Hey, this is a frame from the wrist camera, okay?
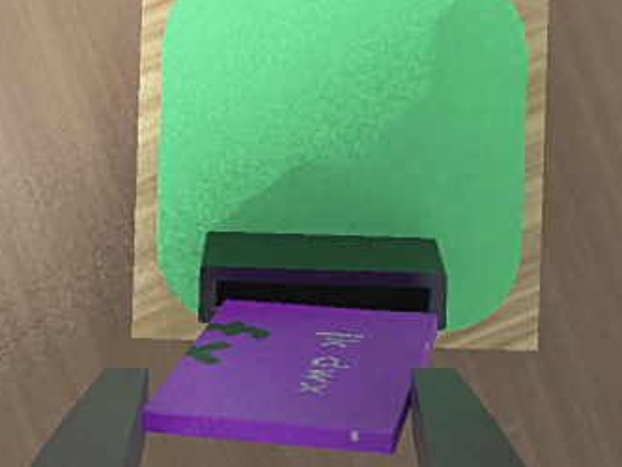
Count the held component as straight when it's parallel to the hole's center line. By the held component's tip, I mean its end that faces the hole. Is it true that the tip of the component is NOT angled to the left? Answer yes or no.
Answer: yes
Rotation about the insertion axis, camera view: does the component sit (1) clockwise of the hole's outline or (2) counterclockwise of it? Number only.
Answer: 2
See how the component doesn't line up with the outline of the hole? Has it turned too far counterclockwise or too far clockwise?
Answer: counterclockwise
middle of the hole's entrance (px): (322, 298)
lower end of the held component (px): (330, 316)
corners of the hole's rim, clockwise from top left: (215, 282), (430, 289), (429, 313), (215, 306)
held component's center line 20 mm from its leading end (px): (292, 383)
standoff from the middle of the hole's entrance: 4.3 mm
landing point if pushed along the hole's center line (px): (329, 303)
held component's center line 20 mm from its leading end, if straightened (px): (335, 384)
